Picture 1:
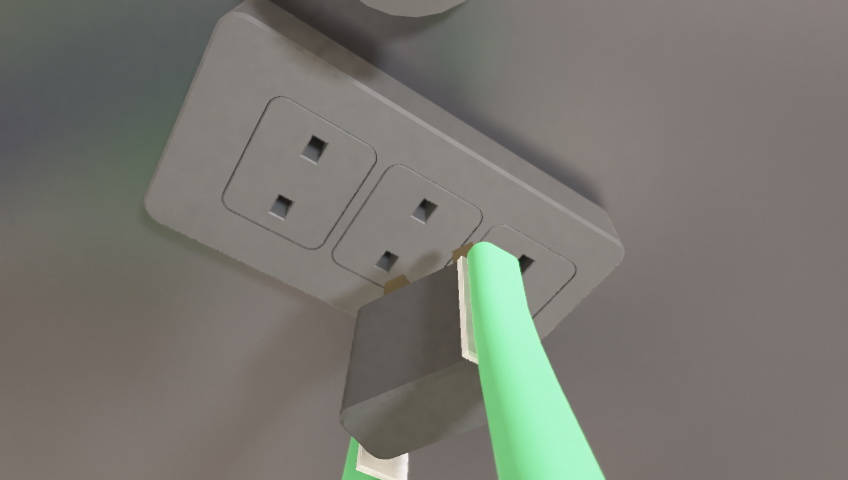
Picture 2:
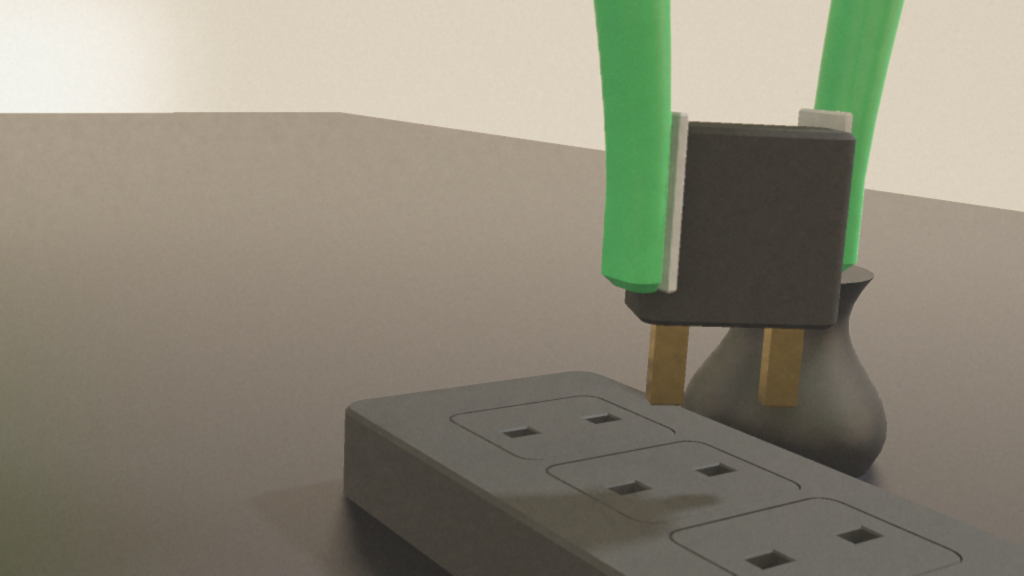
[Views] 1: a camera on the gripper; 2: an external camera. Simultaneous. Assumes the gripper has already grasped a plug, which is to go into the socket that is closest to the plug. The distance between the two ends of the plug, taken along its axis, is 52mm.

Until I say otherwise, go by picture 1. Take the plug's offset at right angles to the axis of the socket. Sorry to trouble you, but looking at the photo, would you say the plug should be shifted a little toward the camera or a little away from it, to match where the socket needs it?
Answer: away
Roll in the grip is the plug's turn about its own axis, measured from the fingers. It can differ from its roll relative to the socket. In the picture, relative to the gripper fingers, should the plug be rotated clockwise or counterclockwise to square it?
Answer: It should be rotated counterclockwise.
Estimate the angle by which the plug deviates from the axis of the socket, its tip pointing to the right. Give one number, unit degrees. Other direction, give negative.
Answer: 0
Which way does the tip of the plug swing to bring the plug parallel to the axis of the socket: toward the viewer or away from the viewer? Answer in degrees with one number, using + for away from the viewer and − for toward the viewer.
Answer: 0
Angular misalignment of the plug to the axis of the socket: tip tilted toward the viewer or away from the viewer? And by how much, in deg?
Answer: 0°
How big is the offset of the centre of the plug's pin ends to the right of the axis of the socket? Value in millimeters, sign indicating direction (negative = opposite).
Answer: 8.0
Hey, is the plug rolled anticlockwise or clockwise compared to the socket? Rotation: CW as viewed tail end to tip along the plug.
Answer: Clockwise
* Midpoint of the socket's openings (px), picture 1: (405, 237)
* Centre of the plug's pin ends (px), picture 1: (431, 266)
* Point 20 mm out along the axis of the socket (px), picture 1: (402, 276)
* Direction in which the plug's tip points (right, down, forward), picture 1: [0.01, -0.54, 0.84]
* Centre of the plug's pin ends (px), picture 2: (720, 404)
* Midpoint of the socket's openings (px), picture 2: (672, 478)
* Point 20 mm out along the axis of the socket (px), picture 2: (680, 378)
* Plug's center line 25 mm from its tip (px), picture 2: (732, 274)
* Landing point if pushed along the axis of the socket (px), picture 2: (713, 484)
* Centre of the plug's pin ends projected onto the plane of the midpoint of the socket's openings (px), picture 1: (431, 235)
